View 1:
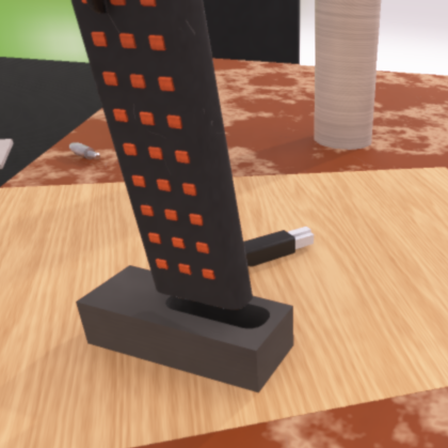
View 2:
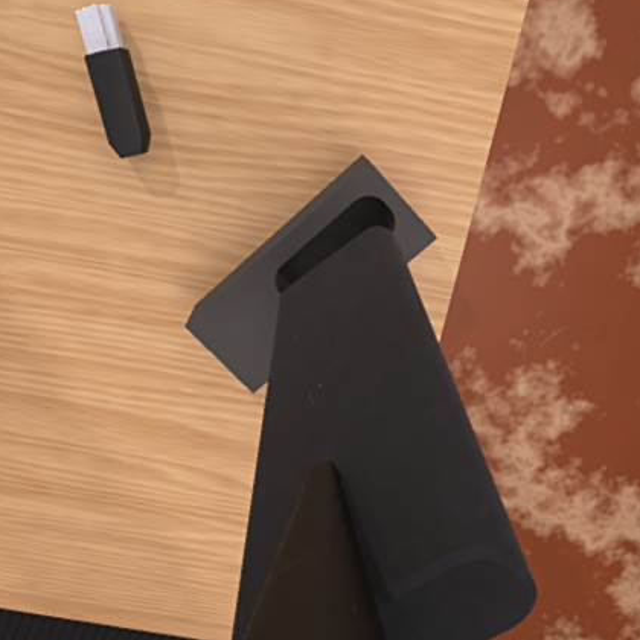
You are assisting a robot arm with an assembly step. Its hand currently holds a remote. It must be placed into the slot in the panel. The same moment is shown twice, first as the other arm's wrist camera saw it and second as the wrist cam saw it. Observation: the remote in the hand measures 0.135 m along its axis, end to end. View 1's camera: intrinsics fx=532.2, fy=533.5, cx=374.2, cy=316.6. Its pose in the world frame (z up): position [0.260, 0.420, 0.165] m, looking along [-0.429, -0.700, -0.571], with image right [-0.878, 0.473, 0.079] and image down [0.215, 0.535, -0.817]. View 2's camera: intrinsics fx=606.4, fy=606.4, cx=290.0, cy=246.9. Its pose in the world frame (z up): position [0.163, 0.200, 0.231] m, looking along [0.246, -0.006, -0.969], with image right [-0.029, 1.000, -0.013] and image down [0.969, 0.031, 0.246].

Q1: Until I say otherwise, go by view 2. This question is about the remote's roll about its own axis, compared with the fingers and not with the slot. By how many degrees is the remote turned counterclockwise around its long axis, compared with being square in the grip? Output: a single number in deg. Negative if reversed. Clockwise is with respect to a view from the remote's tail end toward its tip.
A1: 15
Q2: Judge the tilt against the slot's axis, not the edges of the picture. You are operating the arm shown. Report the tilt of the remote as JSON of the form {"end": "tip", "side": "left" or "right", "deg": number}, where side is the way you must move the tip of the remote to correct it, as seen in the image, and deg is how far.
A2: {"end": "tip", "side": "left", "deg": 3}
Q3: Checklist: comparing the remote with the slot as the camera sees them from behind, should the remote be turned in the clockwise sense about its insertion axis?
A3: No
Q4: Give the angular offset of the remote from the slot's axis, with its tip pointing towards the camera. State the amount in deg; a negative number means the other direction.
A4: 4
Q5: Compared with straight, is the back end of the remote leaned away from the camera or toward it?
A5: Away from the camera
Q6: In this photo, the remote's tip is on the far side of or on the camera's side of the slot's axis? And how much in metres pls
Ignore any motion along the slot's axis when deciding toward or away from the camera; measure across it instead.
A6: far side, 0.005 m
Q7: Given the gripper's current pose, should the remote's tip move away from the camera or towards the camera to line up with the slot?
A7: towards
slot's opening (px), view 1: (217, 308)
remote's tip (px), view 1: (204, 294)
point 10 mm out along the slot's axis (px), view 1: (215, 289)
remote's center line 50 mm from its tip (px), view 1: (178, 185)
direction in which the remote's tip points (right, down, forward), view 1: [0.01, 0.81, 0.59]
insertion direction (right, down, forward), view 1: [-0.08, 0.82, 0.57]
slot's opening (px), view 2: (334, 252)
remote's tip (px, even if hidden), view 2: (338, 274)
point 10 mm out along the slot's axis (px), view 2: (335, 259)
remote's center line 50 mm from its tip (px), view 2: (344, 344)
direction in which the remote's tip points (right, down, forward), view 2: [0.04, -0.33, 0.94]
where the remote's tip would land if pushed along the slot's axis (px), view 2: (336, 266)
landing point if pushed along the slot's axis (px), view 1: (206, 312)
